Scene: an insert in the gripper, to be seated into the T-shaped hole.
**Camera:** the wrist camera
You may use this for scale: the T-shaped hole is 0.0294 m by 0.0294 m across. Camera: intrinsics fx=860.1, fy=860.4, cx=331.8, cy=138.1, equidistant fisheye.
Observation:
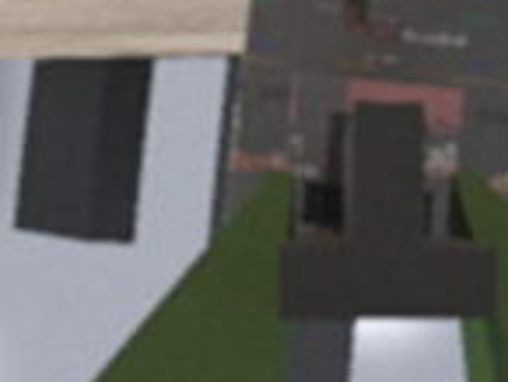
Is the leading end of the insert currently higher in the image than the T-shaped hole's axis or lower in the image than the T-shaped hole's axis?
Lower
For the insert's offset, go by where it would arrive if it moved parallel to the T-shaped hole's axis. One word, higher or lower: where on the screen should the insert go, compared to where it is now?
higher
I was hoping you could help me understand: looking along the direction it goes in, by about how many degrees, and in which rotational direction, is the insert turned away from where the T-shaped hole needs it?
6° counterclockwise
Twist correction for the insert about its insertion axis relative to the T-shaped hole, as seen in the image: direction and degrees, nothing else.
clockwise 6°
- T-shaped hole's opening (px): [371, 165]
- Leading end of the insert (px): [365, 213]
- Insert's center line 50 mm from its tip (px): [377, 212]
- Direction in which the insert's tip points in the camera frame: [0.00, 0.09, 1.00]
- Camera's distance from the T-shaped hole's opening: 19.5 cm
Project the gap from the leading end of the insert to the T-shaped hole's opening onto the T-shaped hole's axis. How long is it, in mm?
Hard to tell from nearly end-on: about 0 to 15 mm. A side view would settle it.
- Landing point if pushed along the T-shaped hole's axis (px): [365, 213]
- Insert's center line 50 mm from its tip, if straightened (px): [377, 212]
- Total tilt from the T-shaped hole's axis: 0°
